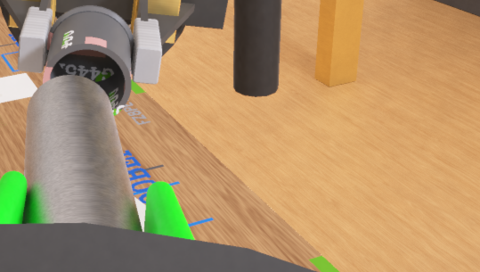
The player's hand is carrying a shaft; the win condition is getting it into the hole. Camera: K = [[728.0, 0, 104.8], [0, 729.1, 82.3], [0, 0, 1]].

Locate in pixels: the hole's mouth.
(87, 84)
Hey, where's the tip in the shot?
(69, 115)
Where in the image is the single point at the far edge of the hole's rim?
(83, 118)
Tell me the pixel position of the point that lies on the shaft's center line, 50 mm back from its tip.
(79, 210)
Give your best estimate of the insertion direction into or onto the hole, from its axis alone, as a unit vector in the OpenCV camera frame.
[0.02, -0.43, 0.90]
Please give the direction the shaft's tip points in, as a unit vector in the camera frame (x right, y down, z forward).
[-0.09, -0.34, 0.94]
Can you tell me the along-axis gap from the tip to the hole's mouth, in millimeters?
29.2 mm
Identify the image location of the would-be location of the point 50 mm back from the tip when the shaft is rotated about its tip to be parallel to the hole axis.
(54, 229)
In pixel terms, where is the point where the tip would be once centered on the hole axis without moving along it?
(82, 131)
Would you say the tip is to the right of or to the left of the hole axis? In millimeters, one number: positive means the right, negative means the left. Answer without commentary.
-3.9
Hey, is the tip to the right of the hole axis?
No
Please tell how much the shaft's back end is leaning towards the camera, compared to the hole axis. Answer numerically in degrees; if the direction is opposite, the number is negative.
+6
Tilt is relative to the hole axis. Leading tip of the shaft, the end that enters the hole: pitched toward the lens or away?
Away
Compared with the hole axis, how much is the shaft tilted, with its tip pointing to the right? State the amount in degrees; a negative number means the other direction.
-5
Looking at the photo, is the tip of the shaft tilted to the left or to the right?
To the left.
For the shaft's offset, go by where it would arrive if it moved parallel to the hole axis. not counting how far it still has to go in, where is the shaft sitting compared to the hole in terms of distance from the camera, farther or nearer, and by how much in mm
nearer, 4.4 mm
